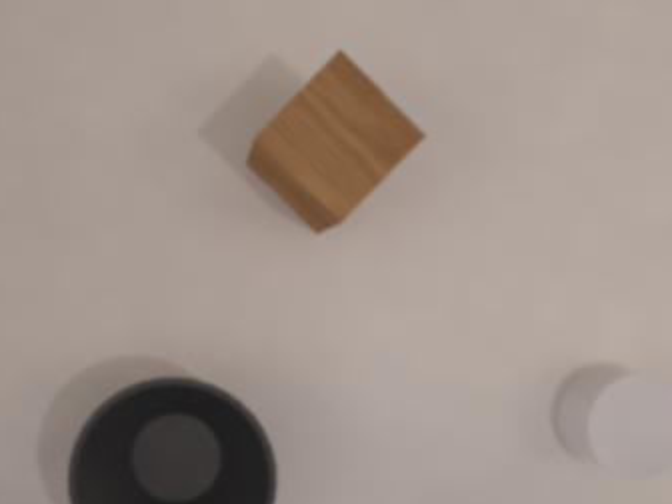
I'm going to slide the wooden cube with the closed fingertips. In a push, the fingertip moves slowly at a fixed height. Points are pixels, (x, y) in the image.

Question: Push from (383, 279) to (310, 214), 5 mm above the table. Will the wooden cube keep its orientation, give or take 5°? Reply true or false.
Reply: false
